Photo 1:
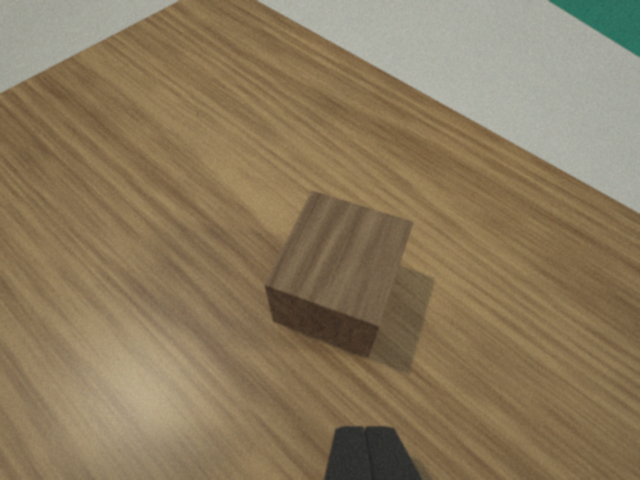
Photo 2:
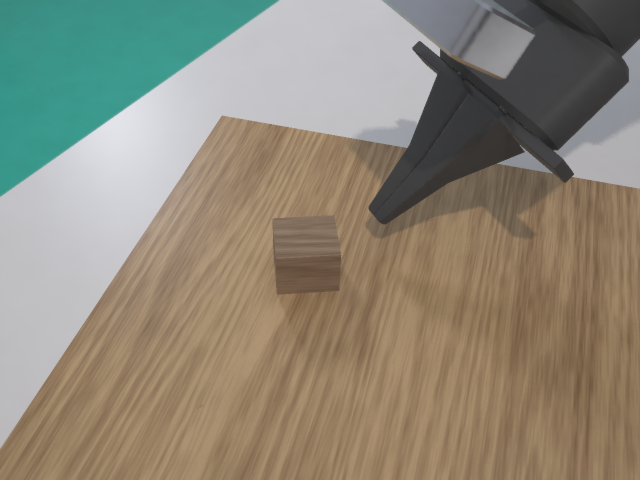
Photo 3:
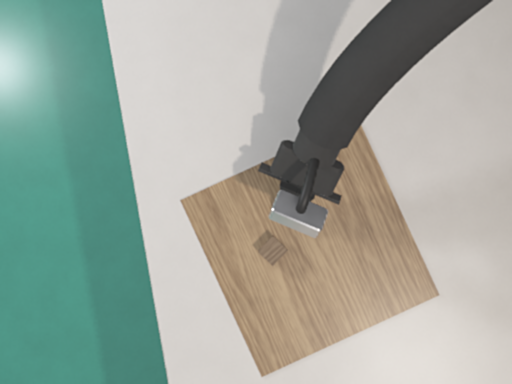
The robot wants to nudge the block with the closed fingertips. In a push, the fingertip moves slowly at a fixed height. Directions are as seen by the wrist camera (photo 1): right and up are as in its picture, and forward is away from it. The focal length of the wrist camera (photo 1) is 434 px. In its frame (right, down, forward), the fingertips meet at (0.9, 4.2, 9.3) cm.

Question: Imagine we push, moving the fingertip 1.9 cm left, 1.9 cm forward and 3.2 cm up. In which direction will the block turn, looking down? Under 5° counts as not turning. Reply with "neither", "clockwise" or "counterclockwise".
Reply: clockwise
